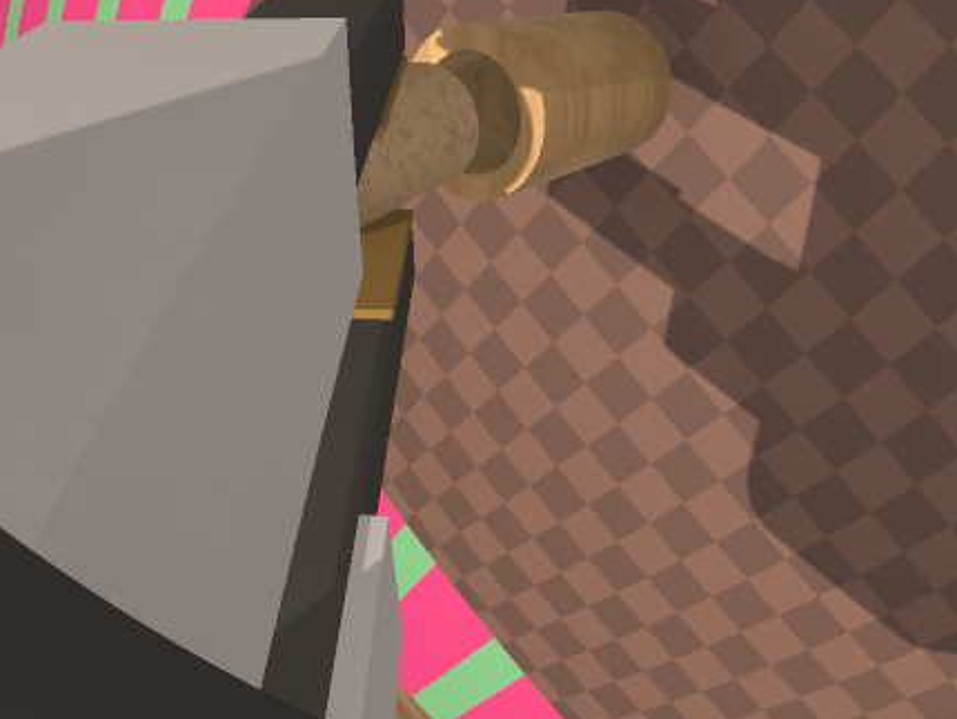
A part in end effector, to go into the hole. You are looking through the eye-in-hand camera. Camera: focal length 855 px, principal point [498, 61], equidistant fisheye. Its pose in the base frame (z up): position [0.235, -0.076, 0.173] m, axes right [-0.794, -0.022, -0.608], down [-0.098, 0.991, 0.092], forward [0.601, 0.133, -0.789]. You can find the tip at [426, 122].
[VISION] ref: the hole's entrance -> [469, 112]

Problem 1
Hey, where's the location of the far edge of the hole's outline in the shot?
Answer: [424, 122]
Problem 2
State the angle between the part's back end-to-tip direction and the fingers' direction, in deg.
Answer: 30
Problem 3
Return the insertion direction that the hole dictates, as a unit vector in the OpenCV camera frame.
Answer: [0.61, -0.09, 0.79]
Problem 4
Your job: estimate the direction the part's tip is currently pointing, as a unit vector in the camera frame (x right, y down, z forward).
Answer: [0.48, -0.13, 0.86]
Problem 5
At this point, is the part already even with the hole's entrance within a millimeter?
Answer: no
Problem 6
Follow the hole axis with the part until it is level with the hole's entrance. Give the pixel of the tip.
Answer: [470, 112]
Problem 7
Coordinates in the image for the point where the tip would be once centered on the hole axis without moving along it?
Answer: [425, 122]
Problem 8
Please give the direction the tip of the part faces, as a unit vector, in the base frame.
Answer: [0.15, -0.03, -0.99]
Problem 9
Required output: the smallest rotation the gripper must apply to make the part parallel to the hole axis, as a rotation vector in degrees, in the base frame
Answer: [1, 8, 0]
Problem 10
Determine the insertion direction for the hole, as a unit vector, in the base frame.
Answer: [0.00, 0.00, -1.00]
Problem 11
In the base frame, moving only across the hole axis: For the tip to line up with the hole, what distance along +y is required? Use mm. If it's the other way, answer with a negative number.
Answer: 0.0
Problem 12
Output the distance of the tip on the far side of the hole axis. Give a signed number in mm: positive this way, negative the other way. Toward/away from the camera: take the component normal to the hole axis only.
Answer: -0.1
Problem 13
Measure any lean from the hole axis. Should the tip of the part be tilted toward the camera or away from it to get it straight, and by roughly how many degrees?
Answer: Toward the camera, 8°
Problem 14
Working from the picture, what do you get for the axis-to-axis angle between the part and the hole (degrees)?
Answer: 9
